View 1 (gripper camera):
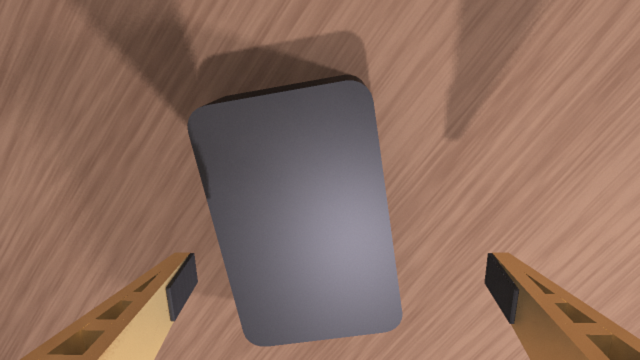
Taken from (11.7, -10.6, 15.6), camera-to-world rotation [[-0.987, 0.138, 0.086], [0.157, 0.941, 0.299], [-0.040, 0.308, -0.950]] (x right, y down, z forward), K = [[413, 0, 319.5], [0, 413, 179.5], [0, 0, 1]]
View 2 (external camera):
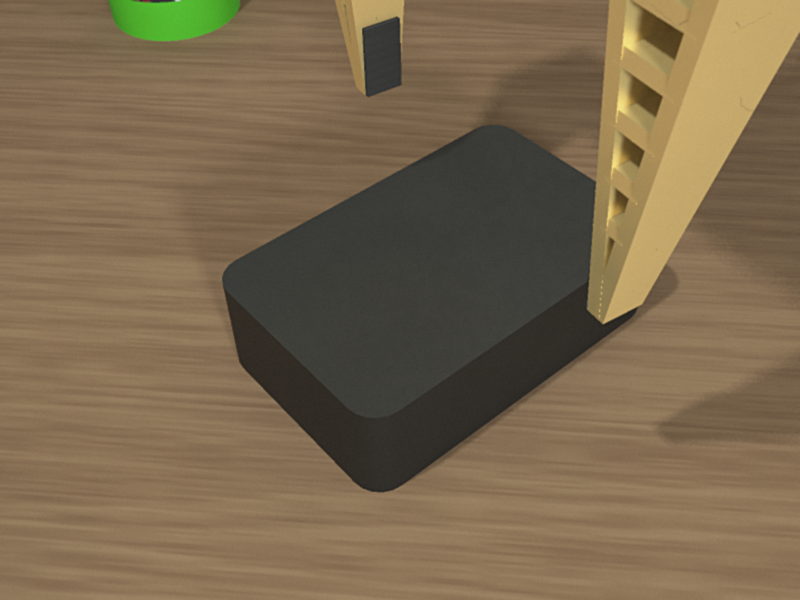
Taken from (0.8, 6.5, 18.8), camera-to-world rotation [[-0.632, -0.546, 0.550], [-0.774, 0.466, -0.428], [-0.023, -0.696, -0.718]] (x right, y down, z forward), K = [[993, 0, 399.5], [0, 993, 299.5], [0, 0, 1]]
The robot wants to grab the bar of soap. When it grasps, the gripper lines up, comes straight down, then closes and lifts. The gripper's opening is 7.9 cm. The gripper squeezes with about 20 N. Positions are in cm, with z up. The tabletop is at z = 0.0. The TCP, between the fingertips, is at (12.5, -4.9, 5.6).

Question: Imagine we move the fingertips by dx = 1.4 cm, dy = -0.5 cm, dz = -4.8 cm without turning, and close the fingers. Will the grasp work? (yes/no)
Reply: yes

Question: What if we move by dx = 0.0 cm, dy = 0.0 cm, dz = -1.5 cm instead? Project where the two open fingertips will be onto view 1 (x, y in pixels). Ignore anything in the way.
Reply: (211, 243) and (469, 243)
